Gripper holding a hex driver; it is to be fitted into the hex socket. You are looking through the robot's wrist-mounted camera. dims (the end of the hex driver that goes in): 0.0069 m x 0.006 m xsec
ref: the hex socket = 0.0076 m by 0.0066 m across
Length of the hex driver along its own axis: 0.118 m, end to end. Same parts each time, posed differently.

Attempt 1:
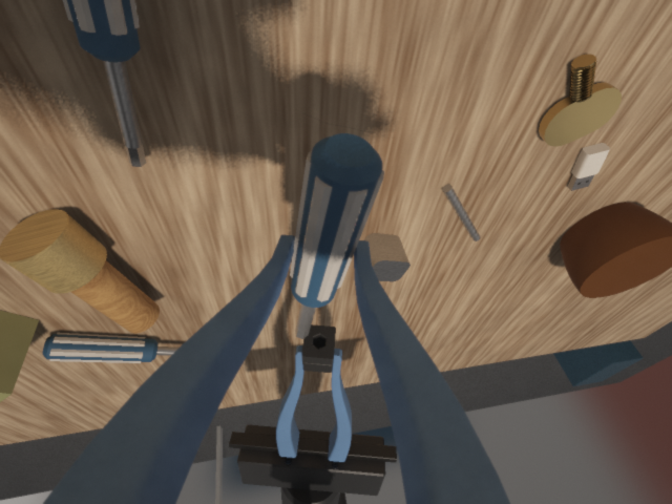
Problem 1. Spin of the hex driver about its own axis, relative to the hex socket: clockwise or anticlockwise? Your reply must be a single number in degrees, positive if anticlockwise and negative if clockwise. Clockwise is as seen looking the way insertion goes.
17
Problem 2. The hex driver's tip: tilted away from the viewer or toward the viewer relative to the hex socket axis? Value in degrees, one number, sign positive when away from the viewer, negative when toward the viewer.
1
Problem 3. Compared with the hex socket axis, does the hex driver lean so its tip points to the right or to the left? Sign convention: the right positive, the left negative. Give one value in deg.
-7
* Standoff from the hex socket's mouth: 1 mm

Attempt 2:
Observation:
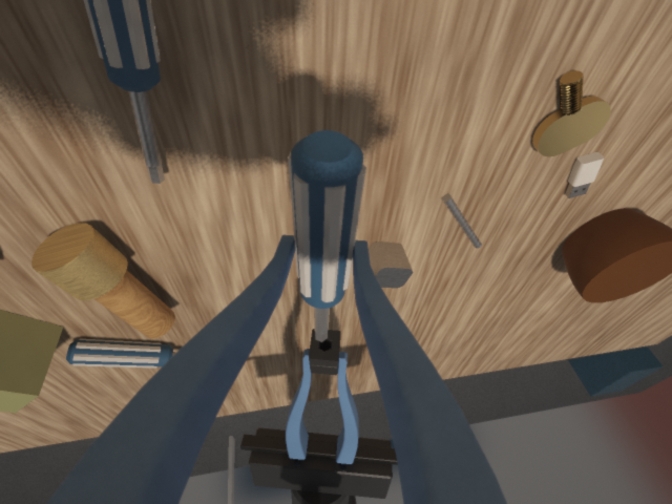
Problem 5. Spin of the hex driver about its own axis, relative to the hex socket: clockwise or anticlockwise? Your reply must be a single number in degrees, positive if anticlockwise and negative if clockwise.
12
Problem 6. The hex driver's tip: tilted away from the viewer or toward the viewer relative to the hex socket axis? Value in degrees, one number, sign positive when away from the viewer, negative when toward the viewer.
1
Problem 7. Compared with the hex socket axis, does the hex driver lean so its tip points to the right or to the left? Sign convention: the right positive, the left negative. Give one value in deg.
-2
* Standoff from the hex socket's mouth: 12 mm

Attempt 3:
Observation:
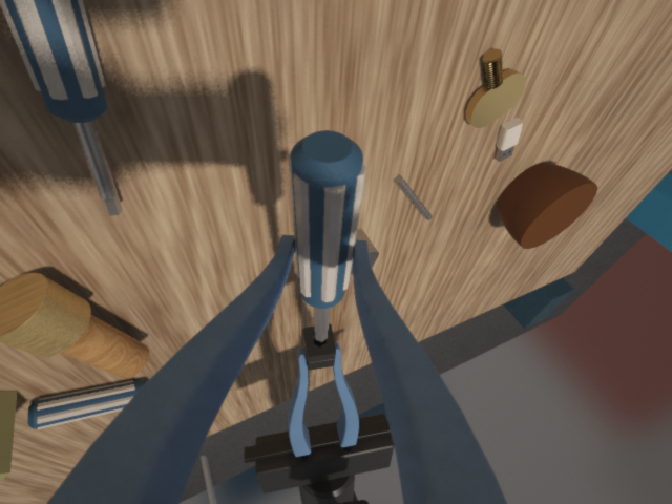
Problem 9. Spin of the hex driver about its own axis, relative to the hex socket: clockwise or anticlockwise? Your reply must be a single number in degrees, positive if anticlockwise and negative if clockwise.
-4
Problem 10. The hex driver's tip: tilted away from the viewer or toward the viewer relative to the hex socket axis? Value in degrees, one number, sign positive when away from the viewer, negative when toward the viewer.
0
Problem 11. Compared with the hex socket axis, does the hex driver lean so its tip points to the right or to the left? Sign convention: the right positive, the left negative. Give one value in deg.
0
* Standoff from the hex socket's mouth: 15 mm

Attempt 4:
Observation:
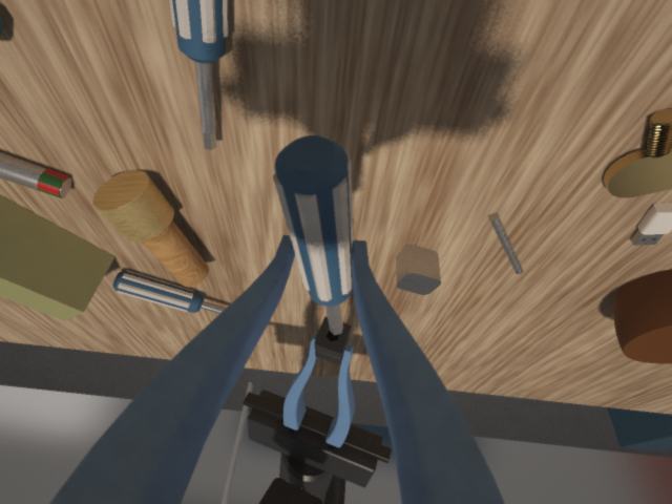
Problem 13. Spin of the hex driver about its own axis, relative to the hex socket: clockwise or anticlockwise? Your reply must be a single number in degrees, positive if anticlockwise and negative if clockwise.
3
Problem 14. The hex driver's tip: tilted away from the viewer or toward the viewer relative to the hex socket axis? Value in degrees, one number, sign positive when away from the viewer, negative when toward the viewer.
0
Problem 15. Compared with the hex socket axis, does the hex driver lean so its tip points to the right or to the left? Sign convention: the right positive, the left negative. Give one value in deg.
5
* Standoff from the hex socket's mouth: 13 mm

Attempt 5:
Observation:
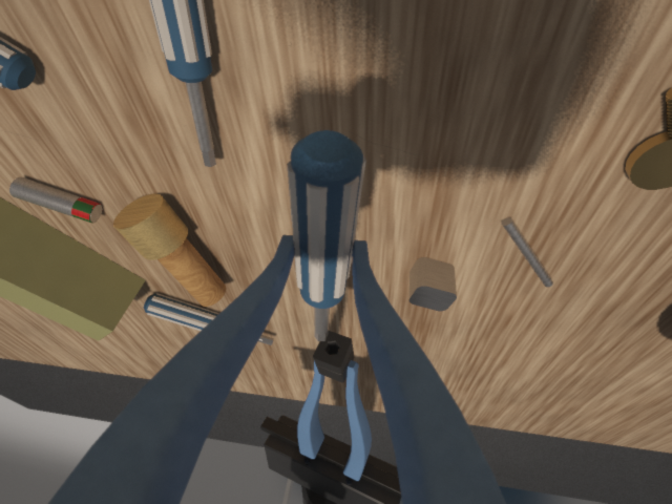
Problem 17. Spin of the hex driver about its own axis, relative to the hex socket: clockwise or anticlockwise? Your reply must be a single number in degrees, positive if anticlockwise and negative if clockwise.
0
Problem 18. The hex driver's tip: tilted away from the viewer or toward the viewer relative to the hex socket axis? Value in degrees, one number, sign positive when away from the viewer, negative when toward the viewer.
5
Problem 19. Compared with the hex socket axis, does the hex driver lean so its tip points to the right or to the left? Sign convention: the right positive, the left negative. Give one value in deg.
-7
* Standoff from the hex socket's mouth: 10 mm

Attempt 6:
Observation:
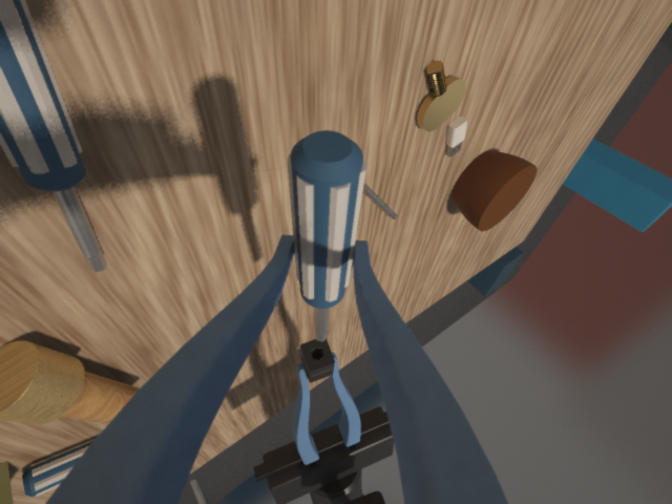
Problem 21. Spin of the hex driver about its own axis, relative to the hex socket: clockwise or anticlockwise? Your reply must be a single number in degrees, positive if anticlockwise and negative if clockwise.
-6
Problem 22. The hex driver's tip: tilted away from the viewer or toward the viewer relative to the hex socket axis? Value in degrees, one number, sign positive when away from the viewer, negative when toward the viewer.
0
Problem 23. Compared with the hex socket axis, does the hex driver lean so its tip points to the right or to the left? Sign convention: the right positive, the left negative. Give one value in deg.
0
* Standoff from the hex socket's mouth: 29 mm
